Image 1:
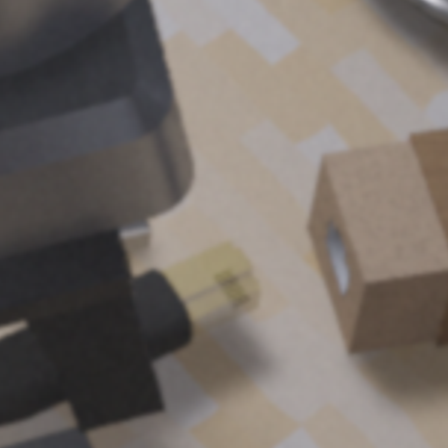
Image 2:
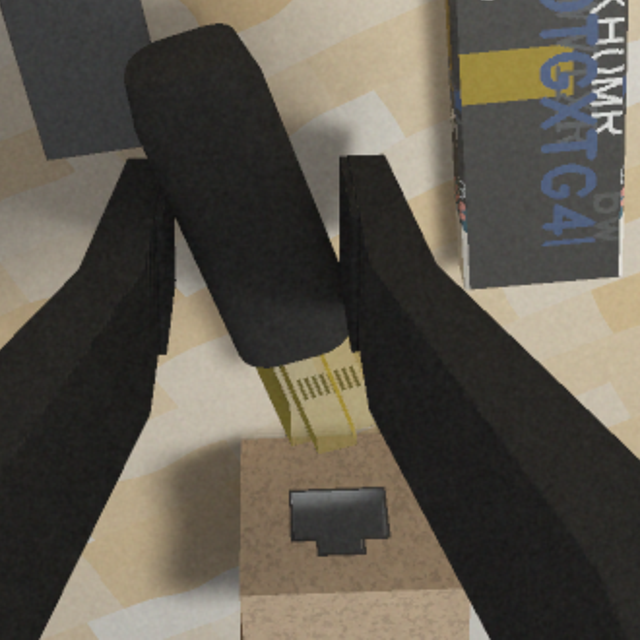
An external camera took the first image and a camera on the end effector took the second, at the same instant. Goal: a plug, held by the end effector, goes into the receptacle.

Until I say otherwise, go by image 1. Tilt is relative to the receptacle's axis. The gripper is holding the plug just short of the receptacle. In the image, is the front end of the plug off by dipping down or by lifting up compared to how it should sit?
up

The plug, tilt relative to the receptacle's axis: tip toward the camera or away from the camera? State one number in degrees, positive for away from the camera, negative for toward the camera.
8

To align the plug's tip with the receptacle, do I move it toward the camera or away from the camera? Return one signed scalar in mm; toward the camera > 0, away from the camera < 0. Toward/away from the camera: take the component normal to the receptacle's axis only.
0.1
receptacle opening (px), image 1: (337, 257)
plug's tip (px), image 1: (244, 273)
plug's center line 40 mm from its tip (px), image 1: (51, 361)
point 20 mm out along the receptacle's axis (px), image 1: (231, 274)
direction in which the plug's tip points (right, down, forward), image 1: [0.87, -0.37, 0.32]
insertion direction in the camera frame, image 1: [0.97, -0.14, 0.18]
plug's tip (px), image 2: (335, 415)
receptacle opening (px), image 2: (338, 513)
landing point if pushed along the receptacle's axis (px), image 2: (338, 512)
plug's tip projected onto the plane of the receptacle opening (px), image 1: (337, 258)

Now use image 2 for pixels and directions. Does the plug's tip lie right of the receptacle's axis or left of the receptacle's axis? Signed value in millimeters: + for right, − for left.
0.0
